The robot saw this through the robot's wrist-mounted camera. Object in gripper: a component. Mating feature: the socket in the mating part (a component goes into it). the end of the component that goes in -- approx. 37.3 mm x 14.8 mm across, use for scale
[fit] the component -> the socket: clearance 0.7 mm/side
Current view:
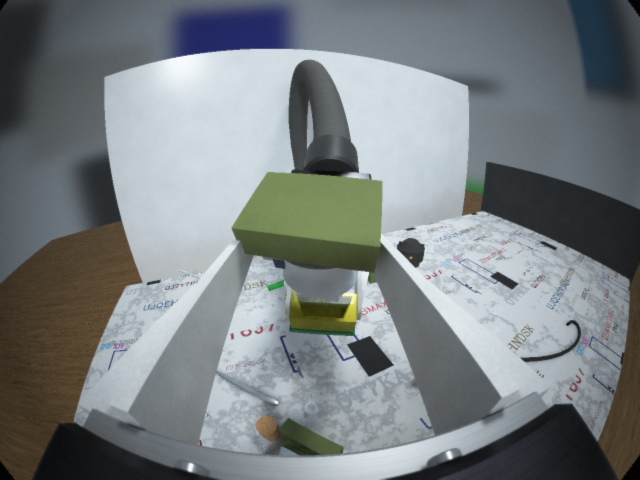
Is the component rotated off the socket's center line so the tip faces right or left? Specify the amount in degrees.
4° right

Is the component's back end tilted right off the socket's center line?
no

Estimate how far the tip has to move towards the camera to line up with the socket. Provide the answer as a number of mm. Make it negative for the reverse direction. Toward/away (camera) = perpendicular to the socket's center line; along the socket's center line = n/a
3.1

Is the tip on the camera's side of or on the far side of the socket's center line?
far side

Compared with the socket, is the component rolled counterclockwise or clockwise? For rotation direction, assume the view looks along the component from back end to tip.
clockwise

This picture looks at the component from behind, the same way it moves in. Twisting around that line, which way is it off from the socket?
Clockwise.

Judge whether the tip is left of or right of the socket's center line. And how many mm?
2.7 mm left

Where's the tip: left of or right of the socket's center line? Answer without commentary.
left
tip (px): (320, 289)
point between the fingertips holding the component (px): (308, 237)
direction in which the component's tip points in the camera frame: [0.05, 0.68, 0.73]
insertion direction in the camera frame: [-0.01, 0.68, 0.73]
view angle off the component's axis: 30°
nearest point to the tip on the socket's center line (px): (324, 293)
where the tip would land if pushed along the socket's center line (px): (320, 301)
